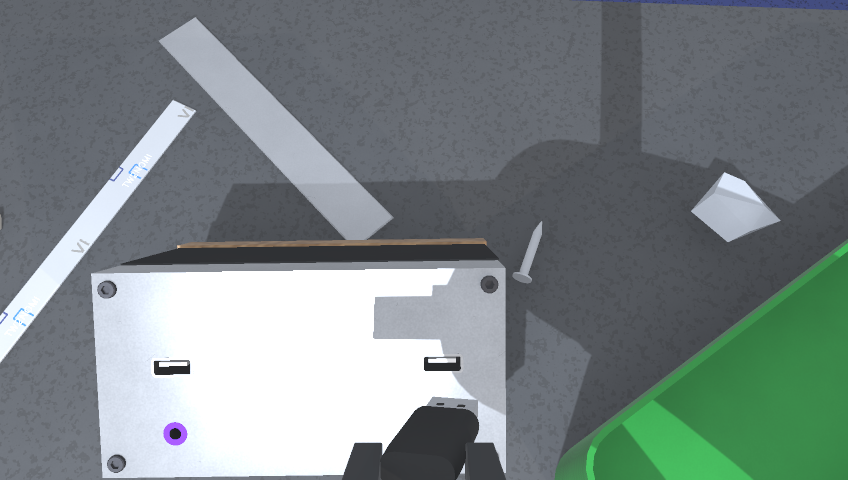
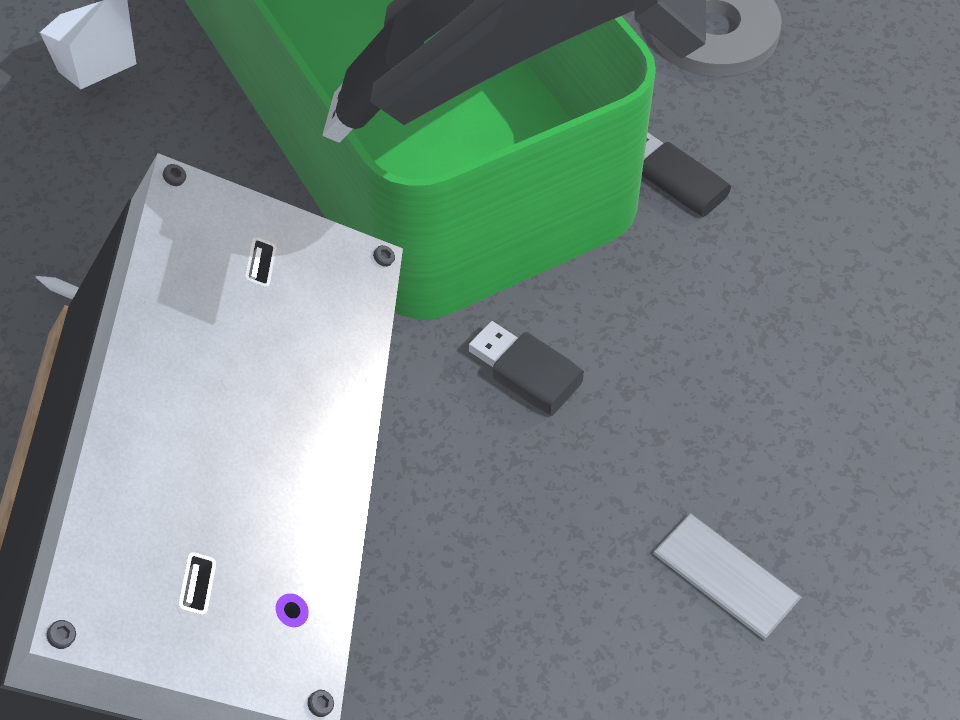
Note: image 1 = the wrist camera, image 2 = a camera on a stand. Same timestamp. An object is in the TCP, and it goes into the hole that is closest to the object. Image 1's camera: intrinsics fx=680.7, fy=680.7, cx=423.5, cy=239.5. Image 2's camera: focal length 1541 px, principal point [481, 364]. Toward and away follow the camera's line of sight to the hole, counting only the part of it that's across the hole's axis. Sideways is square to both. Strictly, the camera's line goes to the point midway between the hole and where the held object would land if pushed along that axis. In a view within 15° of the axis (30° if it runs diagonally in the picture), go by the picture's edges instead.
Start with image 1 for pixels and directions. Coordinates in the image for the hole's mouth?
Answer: [442, 363]

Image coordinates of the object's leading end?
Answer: [455, 406]

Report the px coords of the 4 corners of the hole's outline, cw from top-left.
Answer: [424, 356], [460, 356], [460, 370], [424, 371]

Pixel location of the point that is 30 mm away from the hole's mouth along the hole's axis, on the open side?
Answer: [445, 390]

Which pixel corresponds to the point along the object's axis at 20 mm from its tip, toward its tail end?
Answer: [438, 434]

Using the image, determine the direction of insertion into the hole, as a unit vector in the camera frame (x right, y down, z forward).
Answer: [0.00, -0.09, 1.00]

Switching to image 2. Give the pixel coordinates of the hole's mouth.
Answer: [261, 261]

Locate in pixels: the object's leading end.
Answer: [336, 117]

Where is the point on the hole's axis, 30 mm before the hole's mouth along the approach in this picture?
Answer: [305, 200]

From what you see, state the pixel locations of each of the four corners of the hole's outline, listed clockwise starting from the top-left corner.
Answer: [255, 239], [273, 246], [266, 284], [248, 277]

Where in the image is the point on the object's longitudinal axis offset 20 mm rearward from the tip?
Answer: [369, 82]

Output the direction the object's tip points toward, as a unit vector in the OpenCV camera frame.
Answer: [-0.44, 0.25, 0.86]

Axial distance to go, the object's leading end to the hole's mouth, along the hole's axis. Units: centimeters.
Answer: 6.0 cm

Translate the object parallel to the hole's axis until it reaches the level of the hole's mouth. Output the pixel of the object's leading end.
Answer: [244, 250]

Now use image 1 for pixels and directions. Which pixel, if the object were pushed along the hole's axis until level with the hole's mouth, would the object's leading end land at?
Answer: [447, 349]

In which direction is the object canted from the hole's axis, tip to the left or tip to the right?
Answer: Right

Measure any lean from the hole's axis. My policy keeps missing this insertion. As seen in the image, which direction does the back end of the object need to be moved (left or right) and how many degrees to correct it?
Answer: Right, 14 degrees

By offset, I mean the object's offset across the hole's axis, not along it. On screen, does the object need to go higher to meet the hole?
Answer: No

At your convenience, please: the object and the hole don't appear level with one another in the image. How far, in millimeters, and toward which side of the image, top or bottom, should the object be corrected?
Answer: Toward the bottom, 5 mm
